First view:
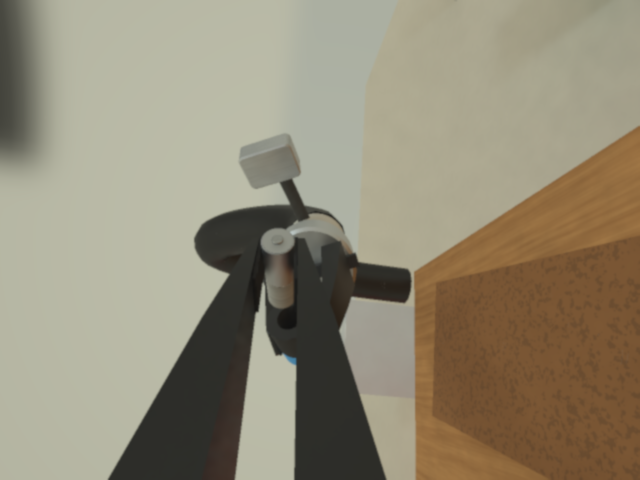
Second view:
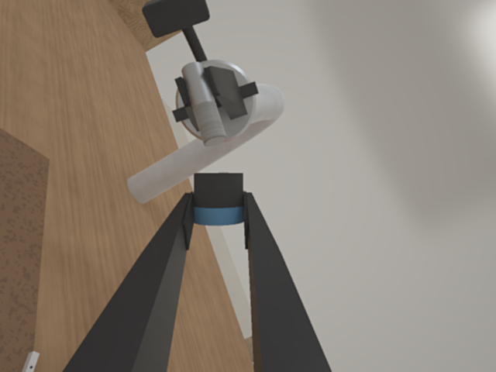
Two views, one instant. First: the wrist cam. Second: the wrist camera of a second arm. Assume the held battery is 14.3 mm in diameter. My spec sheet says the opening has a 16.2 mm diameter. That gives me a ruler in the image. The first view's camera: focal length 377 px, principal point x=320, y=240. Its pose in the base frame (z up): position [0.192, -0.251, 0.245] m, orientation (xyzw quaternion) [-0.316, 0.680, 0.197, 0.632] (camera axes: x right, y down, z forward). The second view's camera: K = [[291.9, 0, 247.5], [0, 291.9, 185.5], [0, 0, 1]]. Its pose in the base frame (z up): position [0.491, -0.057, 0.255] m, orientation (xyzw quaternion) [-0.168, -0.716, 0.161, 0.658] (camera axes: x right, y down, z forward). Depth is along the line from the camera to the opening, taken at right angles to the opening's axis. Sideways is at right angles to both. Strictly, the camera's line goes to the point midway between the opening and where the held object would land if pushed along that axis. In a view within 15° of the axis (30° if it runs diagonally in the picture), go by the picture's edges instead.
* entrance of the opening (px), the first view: x=290, y=317
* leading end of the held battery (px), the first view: x=281, y=296
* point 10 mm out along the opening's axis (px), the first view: x=284, y=306
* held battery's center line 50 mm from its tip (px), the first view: x=277, y=240
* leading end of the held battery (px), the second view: x=215, y=141
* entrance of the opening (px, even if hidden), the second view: x=218, y=173
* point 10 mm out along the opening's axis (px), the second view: x=218, y=156
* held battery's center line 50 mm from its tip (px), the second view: x=192, y=69
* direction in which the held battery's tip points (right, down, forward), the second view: [0.31, 0.93, -0.18]
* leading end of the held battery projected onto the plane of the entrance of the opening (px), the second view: x=215, y=173
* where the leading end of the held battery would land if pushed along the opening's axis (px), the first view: x=293, y=316
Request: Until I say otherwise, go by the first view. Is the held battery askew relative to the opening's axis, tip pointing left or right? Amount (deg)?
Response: left, 12°
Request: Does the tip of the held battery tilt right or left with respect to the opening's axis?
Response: left
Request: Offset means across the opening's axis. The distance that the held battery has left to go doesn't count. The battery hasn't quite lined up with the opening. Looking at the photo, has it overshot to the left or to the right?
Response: It has overshot to the right.
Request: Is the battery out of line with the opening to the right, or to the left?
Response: right
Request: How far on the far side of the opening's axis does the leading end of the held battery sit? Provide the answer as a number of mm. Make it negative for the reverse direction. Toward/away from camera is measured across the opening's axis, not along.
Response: -0.8
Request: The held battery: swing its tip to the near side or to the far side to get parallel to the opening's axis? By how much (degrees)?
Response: near side, 18°
